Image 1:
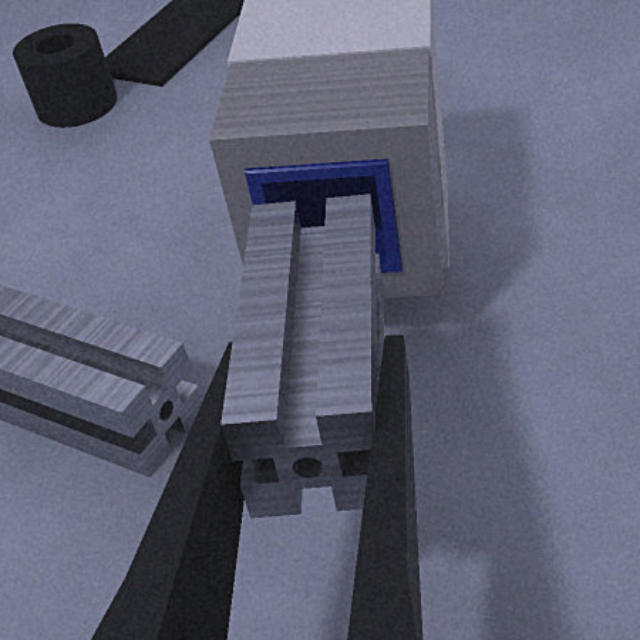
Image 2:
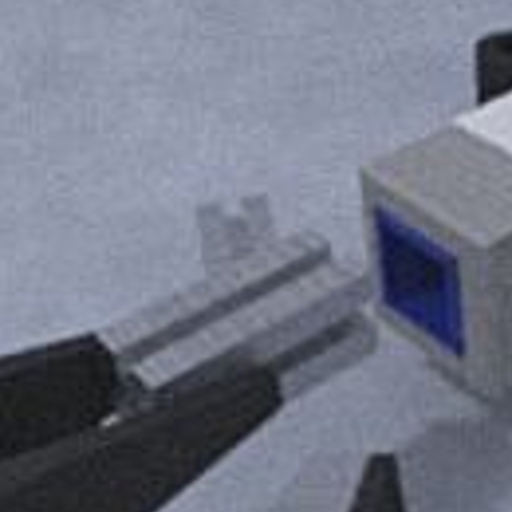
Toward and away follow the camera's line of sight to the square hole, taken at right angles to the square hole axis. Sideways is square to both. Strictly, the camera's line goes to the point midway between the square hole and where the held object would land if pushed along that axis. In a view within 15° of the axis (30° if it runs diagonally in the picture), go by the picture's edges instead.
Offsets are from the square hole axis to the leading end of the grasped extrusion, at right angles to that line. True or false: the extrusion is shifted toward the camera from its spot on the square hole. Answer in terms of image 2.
True
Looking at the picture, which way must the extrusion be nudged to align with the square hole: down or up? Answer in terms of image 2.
Down
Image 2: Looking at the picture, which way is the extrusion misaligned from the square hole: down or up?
Up
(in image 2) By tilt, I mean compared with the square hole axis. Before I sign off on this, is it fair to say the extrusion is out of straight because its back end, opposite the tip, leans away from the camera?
No
